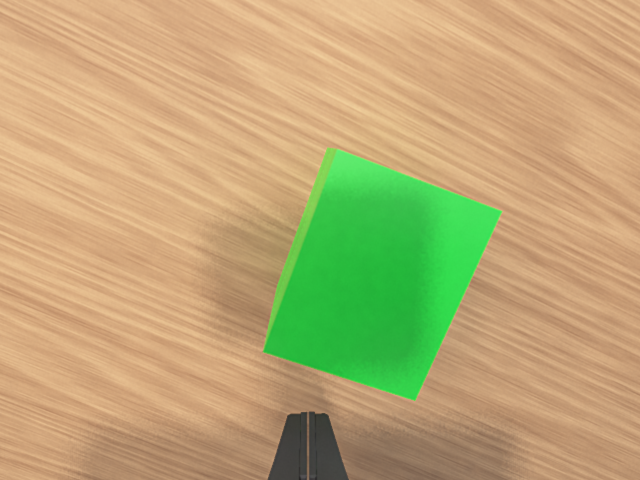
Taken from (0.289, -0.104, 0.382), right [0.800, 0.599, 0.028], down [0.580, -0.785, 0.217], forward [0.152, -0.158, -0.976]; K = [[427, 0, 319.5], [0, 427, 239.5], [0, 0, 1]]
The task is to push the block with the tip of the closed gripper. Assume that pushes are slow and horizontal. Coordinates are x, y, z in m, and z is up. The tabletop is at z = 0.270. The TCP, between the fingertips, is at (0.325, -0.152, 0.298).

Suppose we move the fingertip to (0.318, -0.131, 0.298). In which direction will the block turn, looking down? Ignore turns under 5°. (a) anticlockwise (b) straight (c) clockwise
b

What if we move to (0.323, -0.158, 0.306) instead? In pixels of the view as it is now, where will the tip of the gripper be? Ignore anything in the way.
(284, 460)
